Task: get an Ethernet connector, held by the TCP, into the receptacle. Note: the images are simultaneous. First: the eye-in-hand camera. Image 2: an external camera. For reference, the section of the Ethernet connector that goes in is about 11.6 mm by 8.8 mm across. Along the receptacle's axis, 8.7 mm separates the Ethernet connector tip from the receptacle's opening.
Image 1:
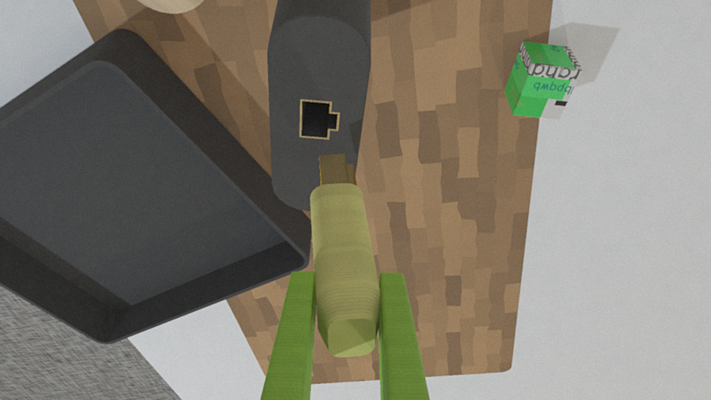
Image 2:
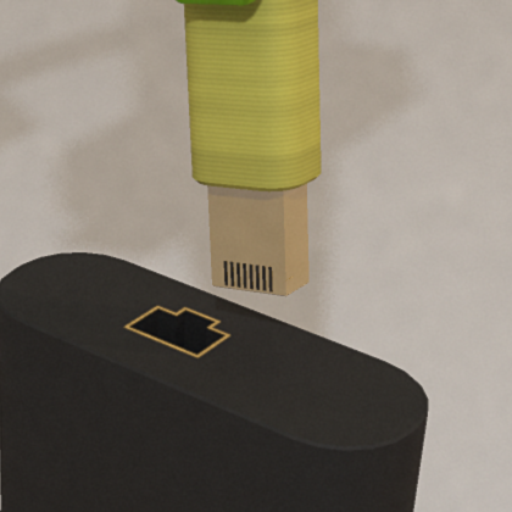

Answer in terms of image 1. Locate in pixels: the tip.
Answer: x=332, y=171

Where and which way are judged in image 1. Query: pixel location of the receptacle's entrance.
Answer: x=315, y=119

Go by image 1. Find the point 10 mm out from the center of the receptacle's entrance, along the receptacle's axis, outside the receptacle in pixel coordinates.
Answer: x=312, y=146

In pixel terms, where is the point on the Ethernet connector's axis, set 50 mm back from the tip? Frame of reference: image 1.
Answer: x=350, y=326

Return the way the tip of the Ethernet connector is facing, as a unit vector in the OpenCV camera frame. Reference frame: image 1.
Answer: [-0.10, -0.63, 0.77]

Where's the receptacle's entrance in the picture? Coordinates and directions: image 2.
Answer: x=177, y=331

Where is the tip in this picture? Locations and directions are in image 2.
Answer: x=260, y=285

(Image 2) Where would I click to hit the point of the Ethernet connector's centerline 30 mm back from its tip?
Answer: x=253, y=66

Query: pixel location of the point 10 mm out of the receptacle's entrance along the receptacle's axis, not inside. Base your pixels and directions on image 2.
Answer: x=179, y=268

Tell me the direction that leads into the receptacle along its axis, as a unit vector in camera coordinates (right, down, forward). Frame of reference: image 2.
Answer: [-0.04, 0.85, 0.53]

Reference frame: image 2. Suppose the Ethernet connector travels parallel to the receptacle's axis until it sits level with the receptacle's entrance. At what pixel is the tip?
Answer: x=256, y=339

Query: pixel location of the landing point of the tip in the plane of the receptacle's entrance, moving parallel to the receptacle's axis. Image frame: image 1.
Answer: x=333, y=148

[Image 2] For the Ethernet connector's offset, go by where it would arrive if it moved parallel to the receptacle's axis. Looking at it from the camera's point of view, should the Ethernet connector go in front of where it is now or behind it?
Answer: behind

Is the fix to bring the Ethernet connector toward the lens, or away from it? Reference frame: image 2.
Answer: Away from the lens, 0.9 mm.

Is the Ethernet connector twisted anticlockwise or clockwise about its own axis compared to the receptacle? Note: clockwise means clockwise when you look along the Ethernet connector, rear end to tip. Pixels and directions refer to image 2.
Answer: Anticlockwise

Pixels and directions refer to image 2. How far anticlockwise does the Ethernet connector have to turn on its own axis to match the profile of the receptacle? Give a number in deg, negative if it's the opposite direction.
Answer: -4

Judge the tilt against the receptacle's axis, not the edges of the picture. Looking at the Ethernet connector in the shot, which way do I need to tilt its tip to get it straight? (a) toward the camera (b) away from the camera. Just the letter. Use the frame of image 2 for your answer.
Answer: b

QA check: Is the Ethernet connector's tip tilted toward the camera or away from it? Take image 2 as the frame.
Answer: The tip is tilted 11° toward the camera.
